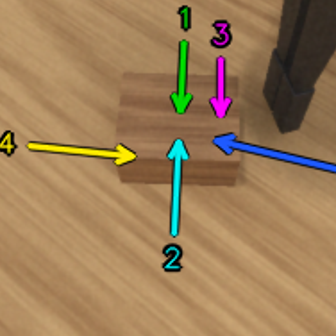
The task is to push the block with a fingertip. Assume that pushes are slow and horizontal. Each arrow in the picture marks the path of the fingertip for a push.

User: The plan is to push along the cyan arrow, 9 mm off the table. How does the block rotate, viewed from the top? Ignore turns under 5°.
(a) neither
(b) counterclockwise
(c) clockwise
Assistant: a
